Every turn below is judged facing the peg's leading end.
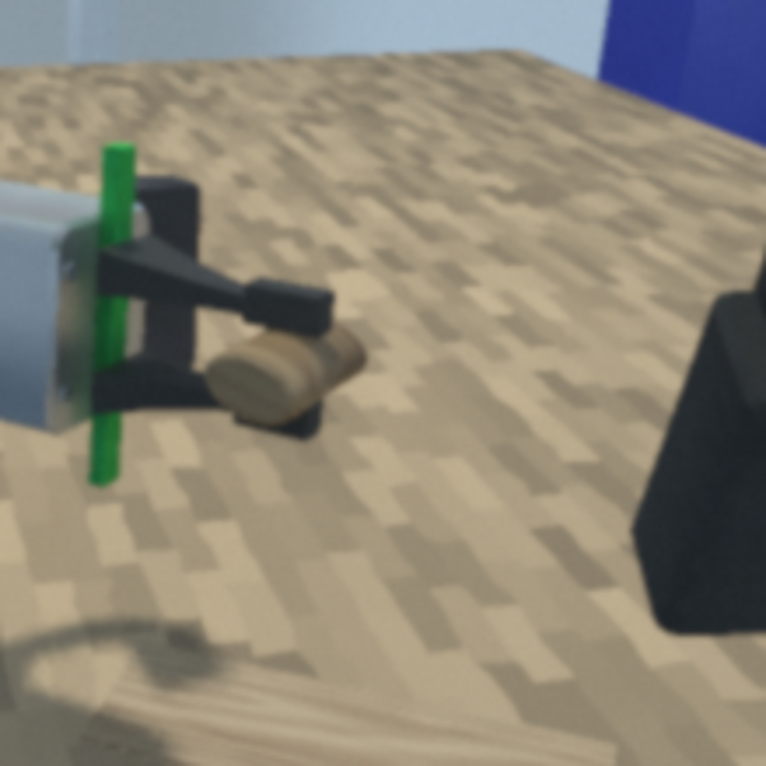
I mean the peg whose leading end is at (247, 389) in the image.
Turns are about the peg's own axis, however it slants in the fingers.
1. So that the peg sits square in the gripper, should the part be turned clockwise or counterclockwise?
Counterclockwise
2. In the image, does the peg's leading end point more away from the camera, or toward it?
Toward
